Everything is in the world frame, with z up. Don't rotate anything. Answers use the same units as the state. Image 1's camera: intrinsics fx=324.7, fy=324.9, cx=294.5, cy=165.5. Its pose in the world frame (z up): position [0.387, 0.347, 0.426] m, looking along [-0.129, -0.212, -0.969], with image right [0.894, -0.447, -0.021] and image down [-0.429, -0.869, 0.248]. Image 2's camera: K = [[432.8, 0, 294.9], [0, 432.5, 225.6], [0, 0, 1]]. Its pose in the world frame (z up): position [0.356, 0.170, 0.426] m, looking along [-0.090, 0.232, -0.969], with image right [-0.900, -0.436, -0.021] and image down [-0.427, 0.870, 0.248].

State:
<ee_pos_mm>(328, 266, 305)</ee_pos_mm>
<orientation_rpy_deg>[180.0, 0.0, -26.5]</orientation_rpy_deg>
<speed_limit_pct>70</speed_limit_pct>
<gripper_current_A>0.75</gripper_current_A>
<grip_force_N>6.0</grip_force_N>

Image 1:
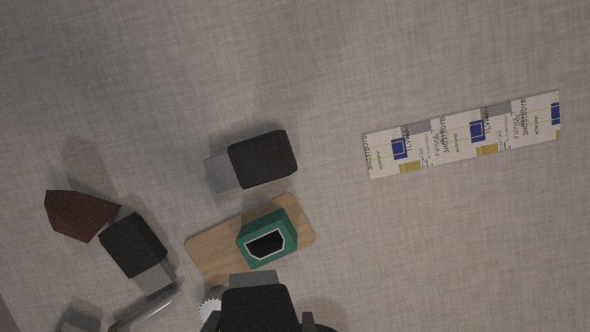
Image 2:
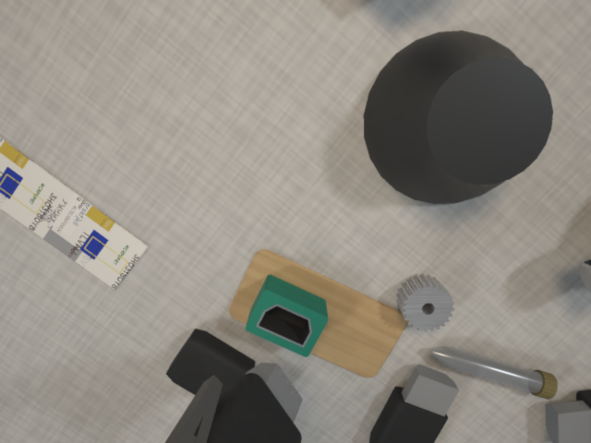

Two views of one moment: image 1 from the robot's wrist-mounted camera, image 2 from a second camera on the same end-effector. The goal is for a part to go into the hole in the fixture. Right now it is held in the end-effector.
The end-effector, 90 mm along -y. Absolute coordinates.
(328, 176, 305)

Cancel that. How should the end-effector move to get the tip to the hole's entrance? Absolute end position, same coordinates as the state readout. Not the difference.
(328, 262, 258)
